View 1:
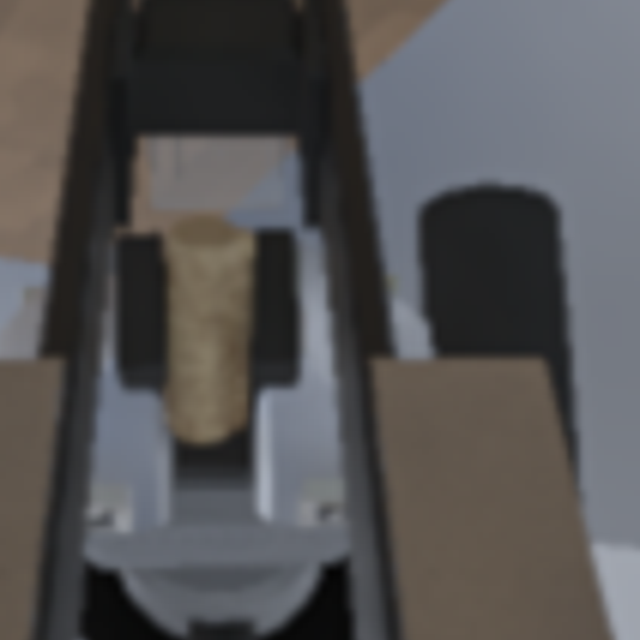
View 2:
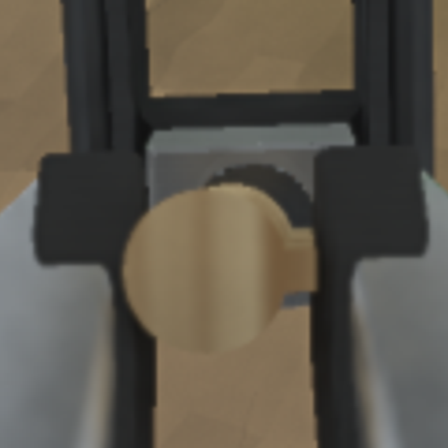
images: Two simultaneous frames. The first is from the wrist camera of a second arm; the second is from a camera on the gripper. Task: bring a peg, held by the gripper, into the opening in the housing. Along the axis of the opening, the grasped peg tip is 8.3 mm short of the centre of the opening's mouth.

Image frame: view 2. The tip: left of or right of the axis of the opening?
left

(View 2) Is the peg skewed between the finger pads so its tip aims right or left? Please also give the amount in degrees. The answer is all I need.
right, 3°

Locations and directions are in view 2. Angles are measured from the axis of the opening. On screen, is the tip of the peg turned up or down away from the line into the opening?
down

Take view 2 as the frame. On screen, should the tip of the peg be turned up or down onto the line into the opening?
up

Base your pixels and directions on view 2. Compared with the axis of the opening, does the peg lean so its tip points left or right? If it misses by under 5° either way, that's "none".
none

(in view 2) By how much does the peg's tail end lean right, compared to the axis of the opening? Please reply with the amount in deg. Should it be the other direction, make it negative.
-2

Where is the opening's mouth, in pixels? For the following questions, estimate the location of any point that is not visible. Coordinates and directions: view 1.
[217, 178]

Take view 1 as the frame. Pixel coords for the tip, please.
[205, 232]

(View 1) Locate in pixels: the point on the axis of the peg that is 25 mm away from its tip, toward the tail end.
[201, 395]

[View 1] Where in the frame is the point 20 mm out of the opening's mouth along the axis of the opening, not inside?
[217, 299]

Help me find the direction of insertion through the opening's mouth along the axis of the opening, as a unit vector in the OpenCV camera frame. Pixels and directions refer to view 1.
[0.00, -0.85, -0.52]

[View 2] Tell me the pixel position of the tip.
[231, 246]

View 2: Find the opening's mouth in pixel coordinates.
[253, 229]

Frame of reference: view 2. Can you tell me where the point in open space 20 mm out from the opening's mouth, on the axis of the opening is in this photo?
[251, 289]

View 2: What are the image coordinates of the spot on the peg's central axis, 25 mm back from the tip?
[210, 267]

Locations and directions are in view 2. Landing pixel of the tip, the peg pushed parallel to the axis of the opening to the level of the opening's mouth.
[233, 224]

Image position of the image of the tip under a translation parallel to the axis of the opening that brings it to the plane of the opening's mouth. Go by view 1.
[205, 180]
